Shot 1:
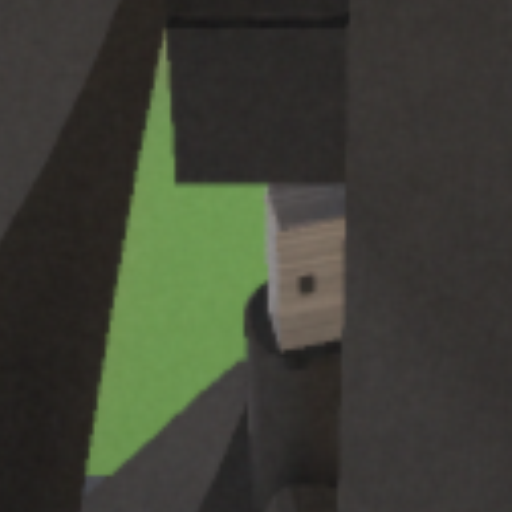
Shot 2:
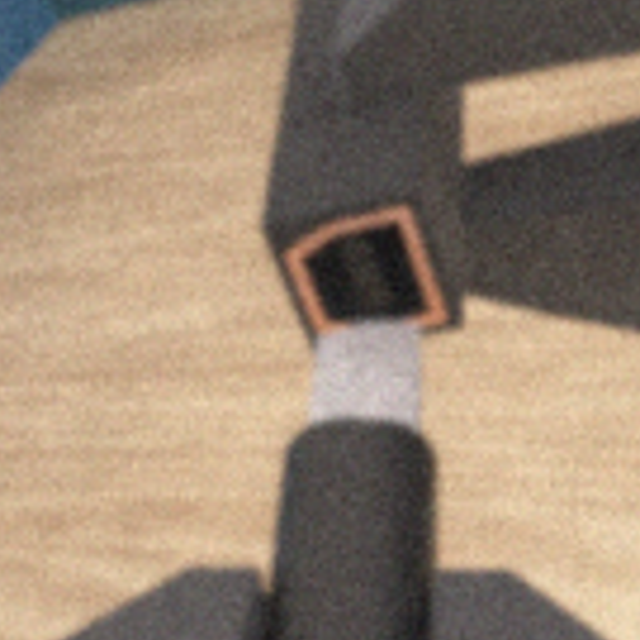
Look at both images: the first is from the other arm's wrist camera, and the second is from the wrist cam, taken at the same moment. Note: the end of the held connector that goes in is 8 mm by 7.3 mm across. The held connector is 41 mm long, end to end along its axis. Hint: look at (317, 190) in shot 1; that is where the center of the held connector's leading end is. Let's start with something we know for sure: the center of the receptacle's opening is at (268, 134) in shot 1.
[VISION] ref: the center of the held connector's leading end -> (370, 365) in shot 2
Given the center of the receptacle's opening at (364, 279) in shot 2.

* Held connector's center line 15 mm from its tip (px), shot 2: (360, 511)
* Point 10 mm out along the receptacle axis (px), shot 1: (271, 239)
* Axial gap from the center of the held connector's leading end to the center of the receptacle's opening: 5.5 mm
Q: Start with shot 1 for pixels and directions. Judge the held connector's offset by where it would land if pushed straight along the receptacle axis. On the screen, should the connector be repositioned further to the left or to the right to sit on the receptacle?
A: It should be repositioned further to the left.
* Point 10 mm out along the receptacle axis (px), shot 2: (357, 365)
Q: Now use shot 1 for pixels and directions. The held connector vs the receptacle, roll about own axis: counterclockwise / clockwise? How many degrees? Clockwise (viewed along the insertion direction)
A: 15° clockwise
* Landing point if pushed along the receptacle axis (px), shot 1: (316, 131)
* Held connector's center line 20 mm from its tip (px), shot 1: (320, 385)
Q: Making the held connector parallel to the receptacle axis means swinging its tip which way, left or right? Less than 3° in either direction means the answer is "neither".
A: neither
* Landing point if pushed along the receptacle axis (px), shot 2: (374, 318)
